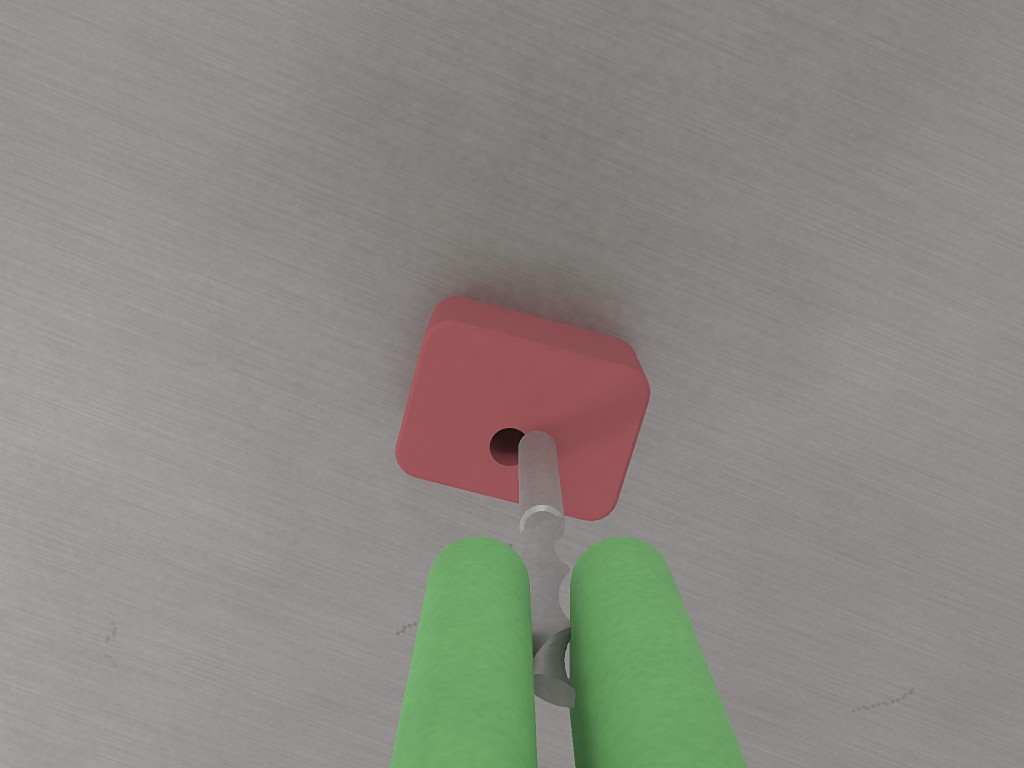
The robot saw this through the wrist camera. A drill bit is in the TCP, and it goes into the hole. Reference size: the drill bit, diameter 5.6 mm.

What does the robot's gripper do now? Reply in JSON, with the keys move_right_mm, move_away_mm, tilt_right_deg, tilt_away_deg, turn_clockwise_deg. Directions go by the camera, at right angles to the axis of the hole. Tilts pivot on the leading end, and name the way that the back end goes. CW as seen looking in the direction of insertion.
{"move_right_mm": -4.1, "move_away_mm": -0.1, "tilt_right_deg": 0, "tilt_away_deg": 0, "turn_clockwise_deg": 0}
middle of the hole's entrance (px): [509, 447]
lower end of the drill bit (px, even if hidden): [537, 447]
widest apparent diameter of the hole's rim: 40 px
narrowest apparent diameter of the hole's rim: 38 px
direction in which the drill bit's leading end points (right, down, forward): [0.00, -0.26, 0.97]
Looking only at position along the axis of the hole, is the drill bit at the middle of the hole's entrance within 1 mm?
yes
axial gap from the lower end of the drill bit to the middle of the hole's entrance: 0.02 cm
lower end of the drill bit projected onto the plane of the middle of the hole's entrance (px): [537, 447]
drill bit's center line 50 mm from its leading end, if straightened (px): [547, 596]
